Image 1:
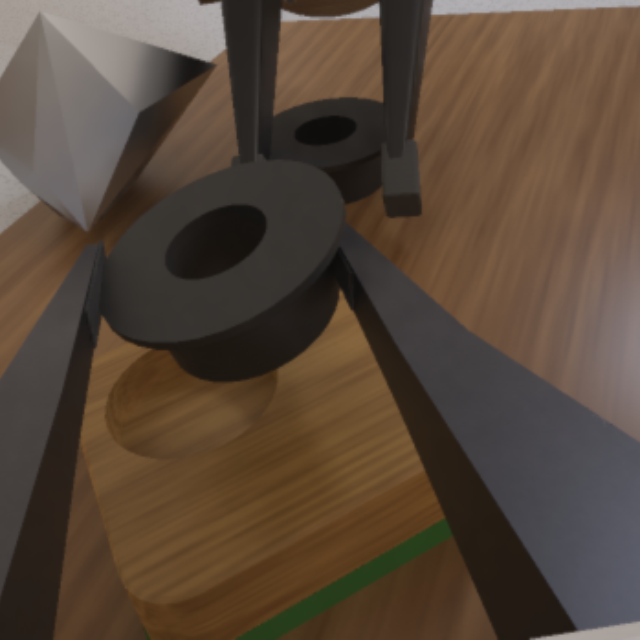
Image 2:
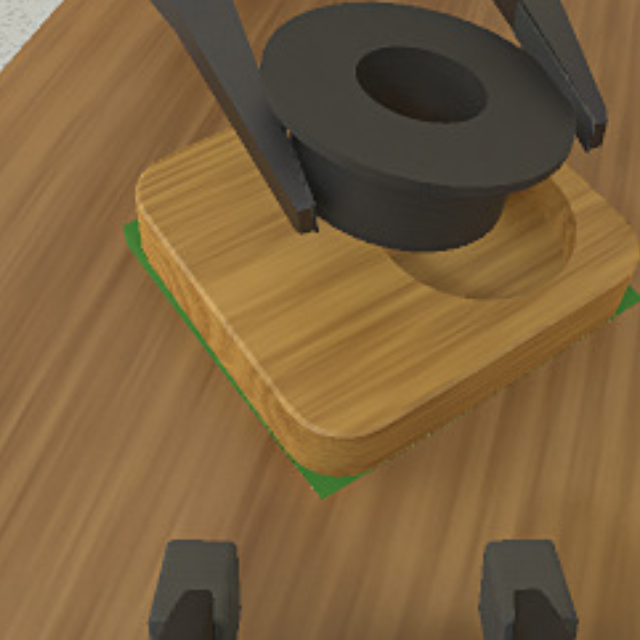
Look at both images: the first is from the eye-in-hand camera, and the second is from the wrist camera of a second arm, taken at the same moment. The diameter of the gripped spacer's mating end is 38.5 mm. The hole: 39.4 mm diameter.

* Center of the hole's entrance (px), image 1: [190, 387]
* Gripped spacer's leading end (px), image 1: [251, 308]
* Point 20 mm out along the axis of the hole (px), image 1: [165, 315]
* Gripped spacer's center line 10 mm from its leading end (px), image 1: [233, 273]
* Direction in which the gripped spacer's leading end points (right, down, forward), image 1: [0.39, 0.77, 0.51]
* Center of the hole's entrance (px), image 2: [475, 216]
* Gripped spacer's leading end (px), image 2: [396, 175]
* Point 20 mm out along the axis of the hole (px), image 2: [492, 141]
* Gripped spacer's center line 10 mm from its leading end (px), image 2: [409, 129]
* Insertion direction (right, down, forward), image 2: [-0.04, 0.63, 0.78]
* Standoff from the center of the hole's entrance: 16 mm
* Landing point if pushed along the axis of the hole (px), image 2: [387, 236]
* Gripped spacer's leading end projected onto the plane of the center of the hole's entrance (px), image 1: [268, 367]
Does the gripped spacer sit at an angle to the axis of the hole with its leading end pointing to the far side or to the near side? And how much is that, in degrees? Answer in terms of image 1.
4 deg to the far side
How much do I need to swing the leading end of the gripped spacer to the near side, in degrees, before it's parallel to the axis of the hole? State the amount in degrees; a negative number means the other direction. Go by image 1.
4
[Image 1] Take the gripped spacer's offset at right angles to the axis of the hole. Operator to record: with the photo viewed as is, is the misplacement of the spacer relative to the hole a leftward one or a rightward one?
Rightward
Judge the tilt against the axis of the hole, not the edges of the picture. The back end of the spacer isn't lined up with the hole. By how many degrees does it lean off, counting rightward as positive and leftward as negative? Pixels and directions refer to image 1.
-10°
